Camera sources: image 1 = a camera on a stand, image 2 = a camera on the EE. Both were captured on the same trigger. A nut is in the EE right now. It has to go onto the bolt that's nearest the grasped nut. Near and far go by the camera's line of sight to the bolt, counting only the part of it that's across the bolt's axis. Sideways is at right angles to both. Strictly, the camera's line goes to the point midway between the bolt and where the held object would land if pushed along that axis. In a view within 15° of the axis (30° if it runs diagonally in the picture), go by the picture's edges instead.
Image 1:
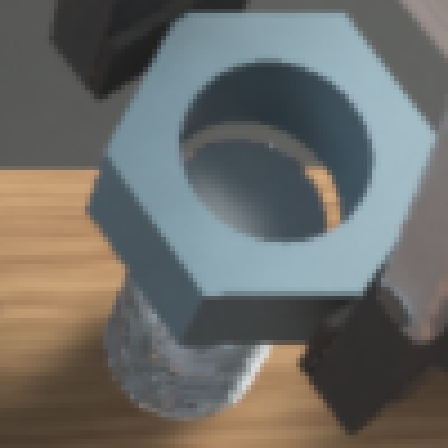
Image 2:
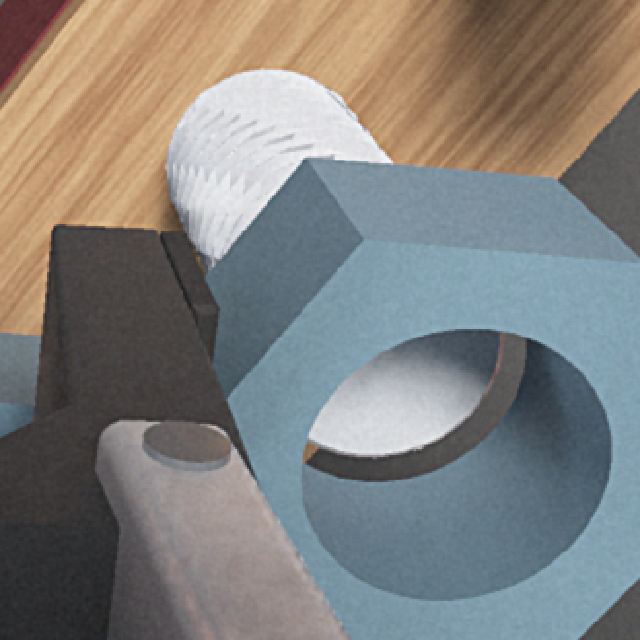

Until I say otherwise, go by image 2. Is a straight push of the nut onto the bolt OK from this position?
Yes. It's lined up and straight, so guide it straight on.
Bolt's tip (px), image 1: x=244, y=215
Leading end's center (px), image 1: x=247, y=208
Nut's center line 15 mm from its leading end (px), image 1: x=273, y=157
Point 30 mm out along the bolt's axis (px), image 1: x=297, y=109
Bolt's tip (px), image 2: x=381, y=351
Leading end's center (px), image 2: x=388, y=361
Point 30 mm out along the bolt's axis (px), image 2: x=509, y=553
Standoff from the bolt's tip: 2 mm
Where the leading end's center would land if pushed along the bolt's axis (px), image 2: x=381, y=350
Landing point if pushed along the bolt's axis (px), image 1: x=244, y=215

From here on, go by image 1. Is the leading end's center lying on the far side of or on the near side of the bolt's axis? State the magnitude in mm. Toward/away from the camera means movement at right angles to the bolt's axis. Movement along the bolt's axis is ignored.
0 mm
